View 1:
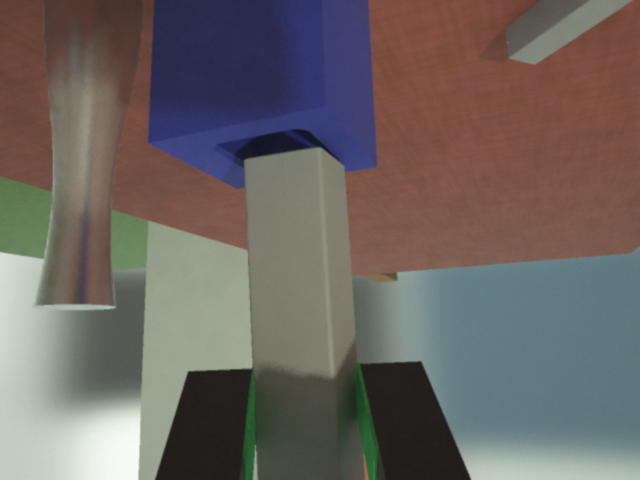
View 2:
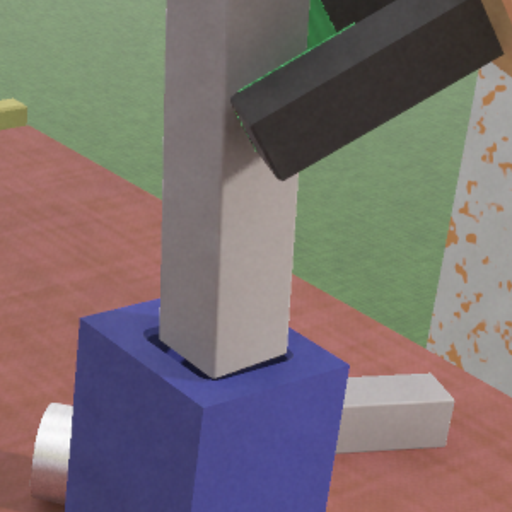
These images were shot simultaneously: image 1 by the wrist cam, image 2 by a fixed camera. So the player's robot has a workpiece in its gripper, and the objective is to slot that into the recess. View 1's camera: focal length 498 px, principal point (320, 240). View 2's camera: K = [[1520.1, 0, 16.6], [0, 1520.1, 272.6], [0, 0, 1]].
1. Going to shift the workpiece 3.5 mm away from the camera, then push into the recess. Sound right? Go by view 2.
No. Swing the workpiece's rear end 4° right and 3° away from the camera, pivoting on its tip. Then make that move, and guide it straight in.
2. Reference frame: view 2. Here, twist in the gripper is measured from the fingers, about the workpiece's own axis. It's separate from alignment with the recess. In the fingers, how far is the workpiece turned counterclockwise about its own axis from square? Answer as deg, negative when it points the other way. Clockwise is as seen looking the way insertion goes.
22
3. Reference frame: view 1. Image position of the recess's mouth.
(278, 155)
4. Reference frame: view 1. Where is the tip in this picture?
(296, 162)
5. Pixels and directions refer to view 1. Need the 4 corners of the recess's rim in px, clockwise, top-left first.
(213, 146), (302, 129), (337, 162), (259, 175)
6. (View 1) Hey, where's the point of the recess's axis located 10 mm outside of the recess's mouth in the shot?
(279, 201)
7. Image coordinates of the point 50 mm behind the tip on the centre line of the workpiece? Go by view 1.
(310, 412)
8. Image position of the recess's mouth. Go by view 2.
(217, 344)
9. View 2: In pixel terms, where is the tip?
(222, 346)
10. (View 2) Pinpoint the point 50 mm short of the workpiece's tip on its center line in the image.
(233, 76)
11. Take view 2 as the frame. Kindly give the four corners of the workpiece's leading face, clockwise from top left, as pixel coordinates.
(157, 339), (231, 314), (289, 353), (212, 380)
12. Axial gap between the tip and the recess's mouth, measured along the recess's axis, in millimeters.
1.6 mm
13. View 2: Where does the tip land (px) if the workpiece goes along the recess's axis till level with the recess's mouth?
(221, 354)
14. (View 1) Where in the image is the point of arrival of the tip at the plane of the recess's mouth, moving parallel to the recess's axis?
(296, 155)
